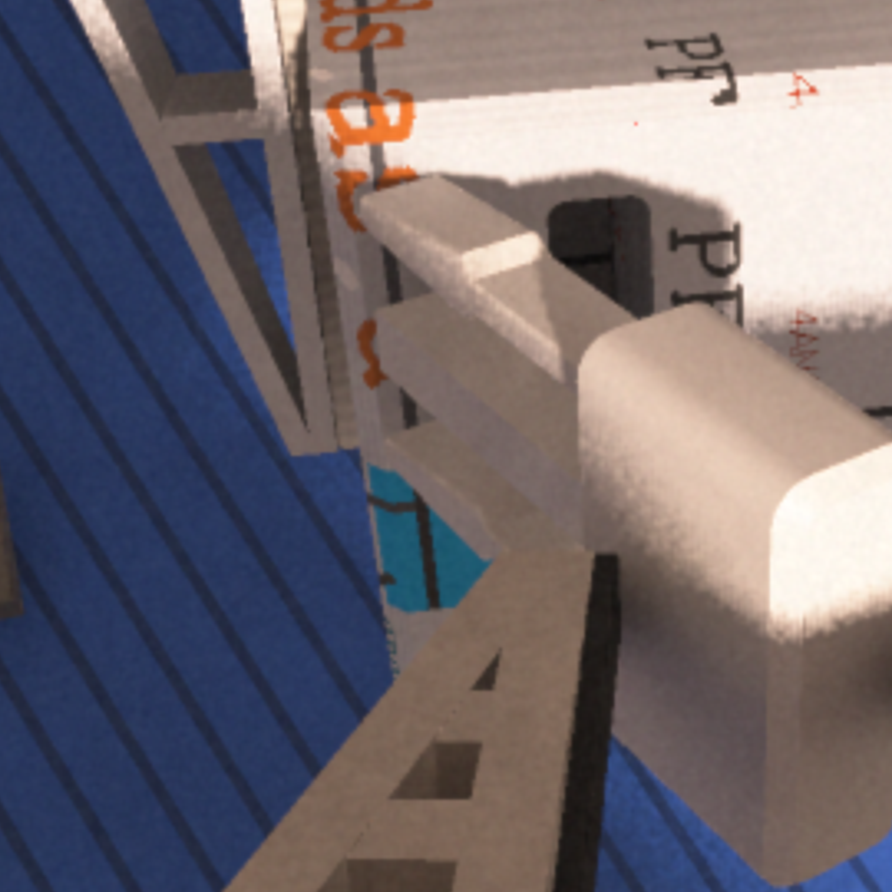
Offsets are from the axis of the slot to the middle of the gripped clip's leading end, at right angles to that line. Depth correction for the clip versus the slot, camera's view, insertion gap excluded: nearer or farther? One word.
farther
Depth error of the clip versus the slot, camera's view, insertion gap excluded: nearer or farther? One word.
nearer
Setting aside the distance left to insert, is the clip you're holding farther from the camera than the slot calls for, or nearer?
Nearer
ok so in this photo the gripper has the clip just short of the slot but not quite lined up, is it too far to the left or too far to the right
too far to the left
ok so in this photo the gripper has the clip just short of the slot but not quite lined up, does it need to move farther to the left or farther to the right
farther to the right
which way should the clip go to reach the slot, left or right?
right
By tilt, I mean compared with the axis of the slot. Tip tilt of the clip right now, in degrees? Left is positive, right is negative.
+26°
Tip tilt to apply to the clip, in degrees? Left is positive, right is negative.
-26°
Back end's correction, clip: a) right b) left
b
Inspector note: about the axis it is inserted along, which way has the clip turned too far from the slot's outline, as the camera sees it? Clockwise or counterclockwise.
clockwise
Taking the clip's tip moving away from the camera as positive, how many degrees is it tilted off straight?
-2°
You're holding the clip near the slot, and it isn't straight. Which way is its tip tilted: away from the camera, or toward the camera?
toward
